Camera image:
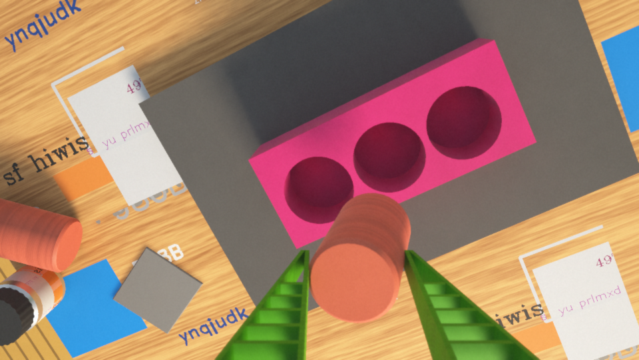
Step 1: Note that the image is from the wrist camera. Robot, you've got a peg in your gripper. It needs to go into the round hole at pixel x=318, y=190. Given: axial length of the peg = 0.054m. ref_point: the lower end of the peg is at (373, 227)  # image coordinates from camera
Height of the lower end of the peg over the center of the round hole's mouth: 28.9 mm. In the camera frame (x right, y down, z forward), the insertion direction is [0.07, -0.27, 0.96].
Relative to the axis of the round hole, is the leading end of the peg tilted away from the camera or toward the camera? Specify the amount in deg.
1 degree toward
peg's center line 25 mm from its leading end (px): (364, 249)
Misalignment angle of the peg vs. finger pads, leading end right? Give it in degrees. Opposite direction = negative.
13
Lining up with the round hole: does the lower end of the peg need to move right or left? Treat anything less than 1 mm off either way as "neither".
left
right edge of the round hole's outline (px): (353, 193)
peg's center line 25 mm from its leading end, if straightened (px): (375, 250)
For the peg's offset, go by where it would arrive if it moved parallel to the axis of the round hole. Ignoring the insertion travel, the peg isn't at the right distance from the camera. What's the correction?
Bring it closer to the camera.
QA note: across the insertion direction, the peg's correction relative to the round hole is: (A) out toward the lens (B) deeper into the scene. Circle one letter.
A
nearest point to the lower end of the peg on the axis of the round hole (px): (313, 210)
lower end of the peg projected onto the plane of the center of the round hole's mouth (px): (372, 205)
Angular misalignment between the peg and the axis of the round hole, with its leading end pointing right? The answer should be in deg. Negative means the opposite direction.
9
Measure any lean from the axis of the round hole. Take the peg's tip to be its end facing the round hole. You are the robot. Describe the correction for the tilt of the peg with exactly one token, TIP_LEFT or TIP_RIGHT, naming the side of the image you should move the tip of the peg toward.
TIP_LEFT
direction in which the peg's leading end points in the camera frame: [0.23, -0.27, 0.93]
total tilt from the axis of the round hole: 9 degrees
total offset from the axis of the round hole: 26.8 mm
